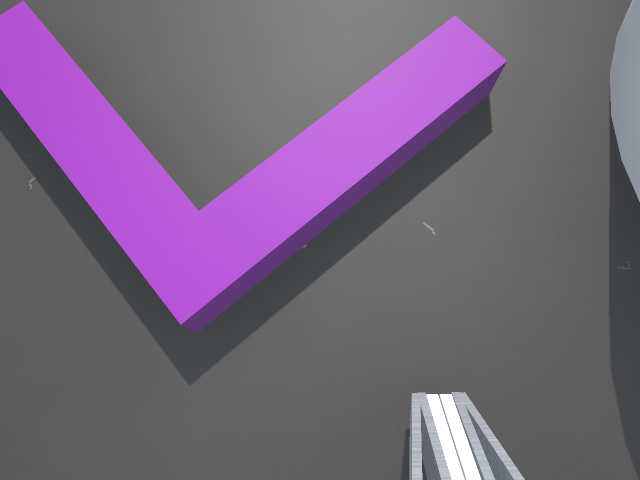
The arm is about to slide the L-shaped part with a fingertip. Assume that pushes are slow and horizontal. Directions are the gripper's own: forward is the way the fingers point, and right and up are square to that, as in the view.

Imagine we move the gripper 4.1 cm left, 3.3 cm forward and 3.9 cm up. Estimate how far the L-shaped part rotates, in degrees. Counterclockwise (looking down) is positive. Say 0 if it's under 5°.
0
